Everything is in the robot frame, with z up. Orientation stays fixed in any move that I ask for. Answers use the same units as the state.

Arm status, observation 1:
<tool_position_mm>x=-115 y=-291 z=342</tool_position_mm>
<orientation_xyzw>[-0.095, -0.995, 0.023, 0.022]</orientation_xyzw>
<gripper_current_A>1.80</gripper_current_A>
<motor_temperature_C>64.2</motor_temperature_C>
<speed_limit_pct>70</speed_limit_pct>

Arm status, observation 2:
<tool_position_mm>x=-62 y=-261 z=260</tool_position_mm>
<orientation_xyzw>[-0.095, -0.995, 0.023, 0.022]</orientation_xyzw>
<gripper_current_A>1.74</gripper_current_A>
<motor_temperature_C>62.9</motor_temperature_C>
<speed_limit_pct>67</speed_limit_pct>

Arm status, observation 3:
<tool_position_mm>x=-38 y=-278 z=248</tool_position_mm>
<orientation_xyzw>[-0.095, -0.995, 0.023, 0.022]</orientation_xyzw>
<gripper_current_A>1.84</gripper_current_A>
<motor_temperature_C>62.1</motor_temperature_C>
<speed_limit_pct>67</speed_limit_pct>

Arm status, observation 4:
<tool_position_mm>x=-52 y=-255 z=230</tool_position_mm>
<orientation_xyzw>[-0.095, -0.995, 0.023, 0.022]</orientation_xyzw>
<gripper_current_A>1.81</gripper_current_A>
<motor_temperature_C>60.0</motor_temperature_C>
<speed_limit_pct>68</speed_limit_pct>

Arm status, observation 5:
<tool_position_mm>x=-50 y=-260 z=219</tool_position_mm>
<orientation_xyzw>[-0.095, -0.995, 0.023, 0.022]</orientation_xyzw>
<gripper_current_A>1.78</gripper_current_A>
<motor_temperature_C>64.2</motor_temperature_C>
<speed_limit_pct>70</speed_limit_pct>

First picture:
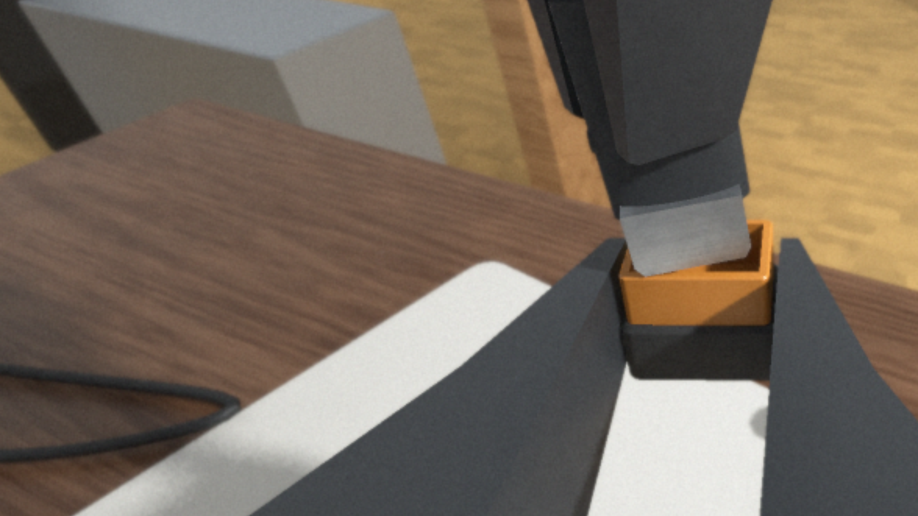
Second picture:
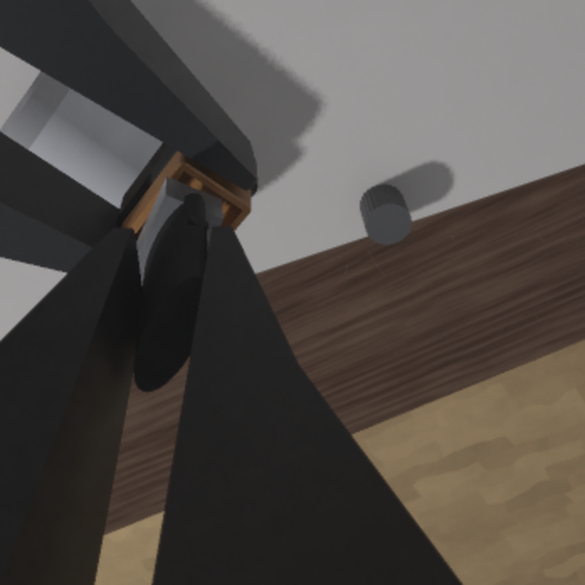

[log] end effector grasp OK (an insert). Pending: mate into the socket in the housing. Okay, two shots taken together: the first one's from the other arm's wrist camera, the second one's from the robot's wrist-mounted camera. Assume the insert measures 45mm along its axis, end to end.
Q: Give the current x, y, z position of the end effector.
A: x=-50 y=-260 z=219

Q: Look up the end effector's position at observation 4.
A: x=-52 y=-255 z=230

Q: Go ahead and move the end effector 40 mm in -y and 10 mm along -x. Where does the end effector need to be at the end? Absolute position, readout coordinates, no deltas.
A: x=-60 y=-300 z=219

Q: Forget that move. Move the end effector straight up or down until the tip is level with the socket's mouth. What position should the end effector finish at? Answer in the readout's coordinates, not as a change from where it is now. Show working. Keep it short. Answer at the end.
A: Now at x=-50 y=-260 z=219
Move by x=0 y=0 z=-1
x: -50 + 0 = -50
y: -260 + 0 = -260
z: 219 - 1 = 218
=> x=-50 y=-260 z=218
